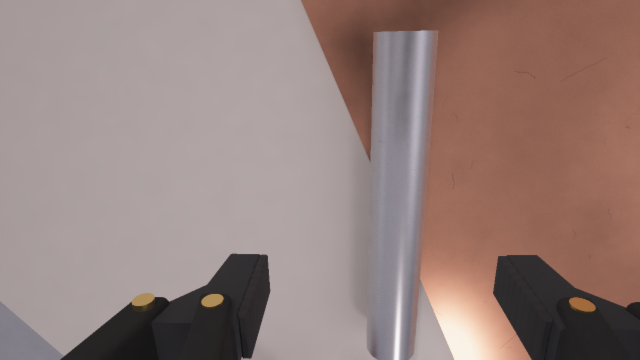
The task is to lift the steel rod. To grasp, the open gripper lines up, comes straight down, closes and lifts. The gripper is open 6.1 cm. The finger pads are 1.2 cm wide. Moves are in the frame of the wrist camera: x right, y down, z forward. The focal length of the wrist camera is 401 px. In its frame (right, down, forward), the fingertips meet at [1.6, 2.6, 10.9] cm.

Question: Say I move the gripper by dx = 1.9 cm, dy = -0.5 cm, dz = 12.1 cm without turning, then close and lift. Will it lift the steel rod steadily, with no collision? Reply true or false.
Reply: true

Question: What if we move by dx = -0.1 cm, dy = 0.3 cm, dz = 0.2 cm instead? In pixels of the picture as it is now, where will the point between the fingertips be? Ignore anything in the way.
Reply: [374, 282]

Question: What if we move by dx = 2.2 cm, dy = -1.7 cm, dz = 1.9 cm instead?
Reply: [441, 205]

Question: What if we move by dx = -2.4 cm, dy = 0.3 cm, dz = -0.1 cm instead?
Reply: [290, 286]

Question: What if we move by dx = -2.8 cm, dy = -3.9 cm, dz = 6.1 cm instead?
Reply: [293, 147]

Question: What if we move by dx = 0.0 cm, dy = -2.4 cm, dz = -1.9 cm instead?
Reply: [392, 187]

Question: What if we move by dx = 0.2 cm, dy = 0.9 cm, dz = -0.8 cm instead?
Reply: [394, 315]

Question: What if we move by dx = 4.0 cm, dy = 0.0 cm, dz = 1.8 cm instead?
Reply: [497, 260]
